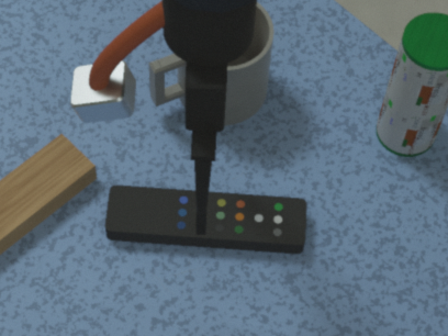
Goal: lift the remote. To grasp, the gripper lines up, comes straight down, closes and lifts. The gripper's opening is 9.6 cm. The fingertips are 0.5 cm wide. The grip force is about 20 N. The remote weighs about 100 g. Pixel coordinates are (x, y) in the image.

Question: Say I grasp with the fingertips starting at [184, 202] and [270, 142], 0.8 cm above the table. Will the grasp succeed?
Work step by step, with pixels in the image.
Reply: Way in: a finger hits the remote at [176, 199].
Answer: No
